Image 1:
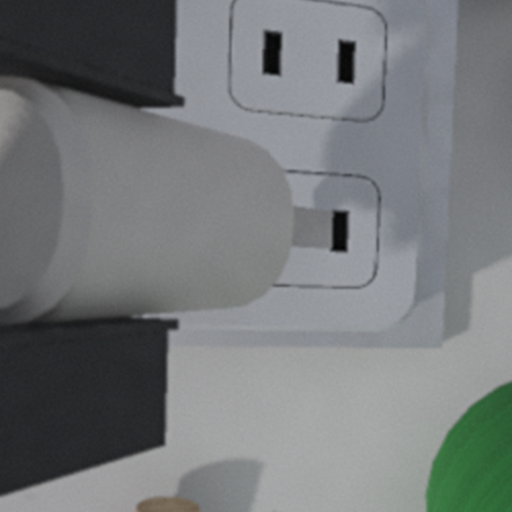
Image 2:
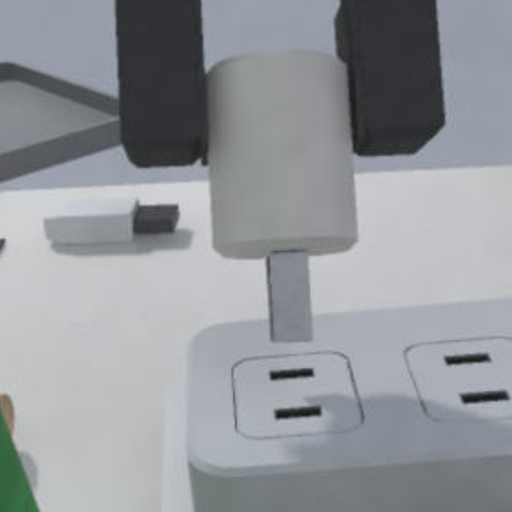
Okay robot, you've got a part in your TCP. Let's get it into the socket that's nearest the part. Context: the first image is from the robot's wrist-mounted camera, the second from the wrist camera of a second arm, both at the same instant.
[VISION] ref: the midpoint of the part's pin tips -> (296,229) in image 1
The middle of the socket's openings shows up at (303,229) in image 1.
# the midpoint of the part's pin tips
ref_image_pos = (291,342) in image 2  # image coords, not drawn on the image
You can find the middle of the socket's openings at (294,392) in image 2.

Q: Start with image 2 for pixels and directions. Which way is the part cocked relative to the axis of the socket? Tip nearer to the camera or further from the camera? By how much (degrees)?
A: Nearer, 29 degrees

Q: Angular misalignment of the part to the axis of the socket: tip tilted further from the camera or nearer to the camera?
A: Nearer

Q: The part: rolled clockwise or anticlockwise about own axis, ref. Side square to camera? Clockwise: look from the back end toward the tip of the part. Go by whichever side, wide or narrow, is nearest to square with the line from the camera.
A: Anticlockwise
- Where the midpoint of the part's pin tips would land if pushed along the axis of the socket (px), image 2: (294,392)
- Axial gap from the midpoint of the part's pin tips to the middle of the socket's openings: 10.1 mm

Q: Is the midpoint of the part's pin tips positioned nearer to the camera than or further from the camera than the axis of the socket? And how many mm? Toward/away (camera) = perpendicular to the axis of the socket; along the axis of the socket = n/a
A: 0.0 mm
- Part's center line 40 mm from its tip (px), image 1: (67,207)
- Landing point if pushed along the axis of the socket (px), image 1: (303,229)
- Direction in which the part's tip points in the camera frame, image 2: [0.05, 0.99, -0.11]
